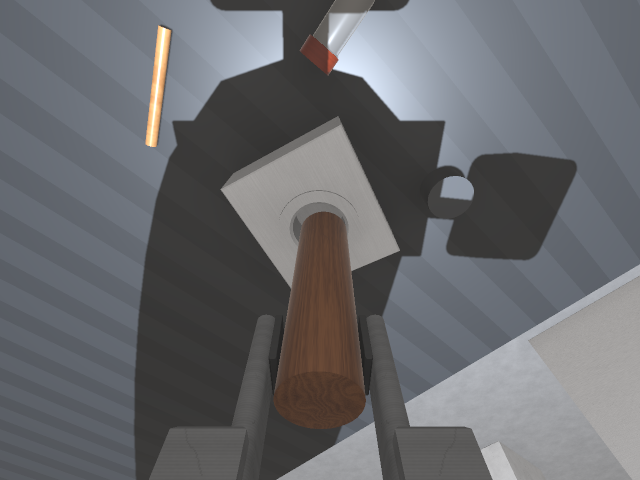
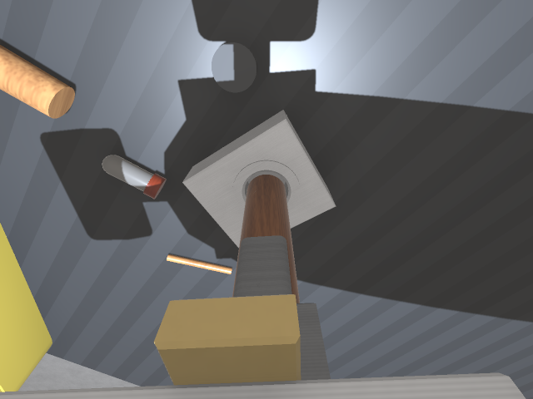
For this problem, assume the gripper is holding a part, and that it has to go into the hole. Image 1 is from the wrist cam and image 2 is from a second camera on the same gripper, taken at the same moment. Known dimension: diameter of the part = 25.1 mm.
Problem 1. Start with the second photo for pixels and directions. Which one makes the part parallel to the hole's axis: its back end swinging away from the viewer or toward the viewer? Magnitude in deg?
1.1° toward
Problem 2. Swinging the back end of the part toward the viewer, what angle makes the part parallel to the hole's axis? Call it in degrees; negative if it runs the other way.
+1.1
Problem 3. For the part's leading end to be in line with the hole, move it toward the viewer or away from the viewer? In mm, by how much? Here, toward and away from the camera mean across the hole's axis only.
2 mm away
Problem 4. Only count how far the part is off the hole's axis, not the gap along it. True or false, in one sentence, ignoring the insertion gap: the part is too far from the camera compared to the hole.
False, it is not too far from the camera.
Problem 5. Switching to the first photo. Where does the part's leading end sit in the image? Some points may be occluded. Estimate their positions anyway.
[323, 232]
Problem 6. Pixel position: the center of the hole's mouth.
[319, 229]
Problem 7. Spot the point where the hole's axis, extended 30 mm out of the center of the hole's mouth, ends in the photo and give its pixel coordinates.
[318, 258]
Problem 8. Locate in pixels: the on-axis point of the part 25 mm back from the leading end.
[323, 257]
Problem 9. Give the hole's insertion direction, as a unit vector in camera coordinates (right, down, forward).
[0.00, -0.48, 0.88]
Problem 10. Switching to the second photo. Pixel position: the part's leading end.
[266, 191]
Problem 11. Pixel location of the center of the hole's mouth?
[266, 192]
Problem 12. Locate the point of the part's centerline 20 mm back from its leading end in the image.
[266, 208]
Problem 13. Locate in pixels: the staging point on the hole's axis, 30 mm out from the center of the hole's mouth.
[266, 217]
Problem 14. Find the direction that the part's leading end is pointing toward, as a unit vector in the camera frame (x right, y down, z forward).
[0.00, -0.50, 0.87]
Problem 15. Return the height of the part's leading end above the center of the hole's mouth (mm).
3
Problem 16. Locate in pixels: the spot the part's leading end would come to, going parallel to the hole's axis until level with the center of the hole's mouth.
[266, 189]
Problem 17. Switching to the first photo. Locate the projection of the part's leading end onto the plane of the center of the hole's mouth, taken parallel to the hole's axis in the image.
[323, 229]
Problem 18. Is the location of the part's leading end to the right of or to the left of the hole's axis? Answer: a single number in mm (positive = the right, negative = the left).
+2
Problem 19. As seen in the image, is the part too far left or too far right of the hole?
Too far right
